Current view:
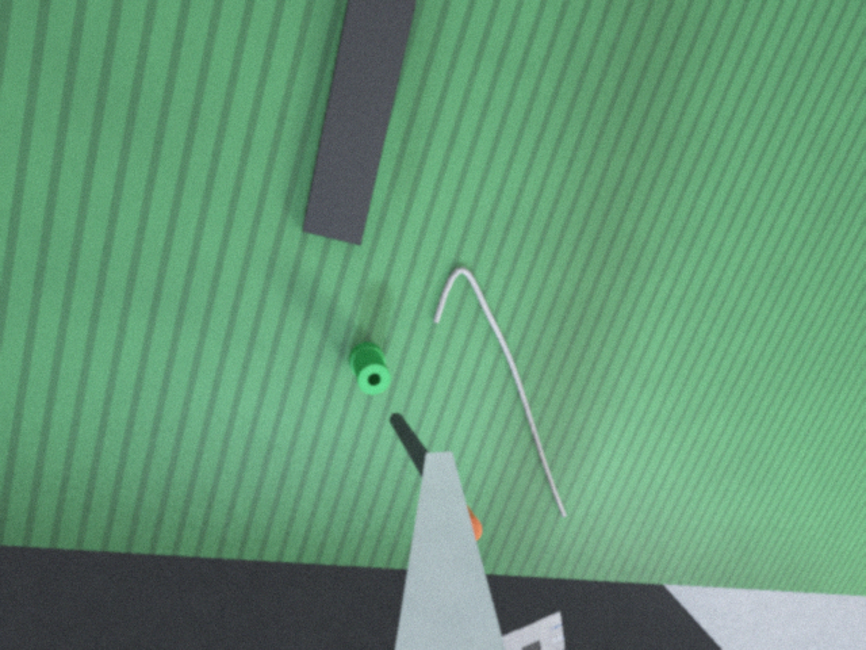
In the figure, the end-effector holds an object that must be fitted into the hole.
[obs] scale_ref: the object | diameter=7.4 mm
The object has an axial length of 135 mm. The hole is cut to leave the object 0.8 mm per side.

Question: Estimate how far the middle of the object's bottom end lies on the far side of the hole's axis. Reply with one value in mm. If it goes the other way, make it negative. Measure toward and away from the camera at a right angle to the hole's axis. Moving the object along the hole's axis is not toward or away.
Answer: 2
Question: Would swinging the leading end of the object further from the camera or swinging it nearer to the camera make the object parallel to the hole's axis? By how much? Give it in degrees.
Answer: Nearer, 13.8°
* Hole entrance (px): (374, 379)
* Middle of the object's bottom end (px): (392, 413)
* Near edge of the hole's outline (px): (371, 373)
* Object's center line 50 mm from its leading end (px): (409, 439)
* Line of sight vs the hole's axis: 24.8°
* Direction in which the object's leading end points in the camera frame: [-0.24, -0.04, 0.97]
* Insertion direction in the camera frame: [-0.27, -0.28, 0.92]
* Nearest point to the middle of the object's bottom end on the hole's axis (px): (386, 411)
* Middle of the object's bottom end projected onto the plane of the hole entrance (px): (379, 381)
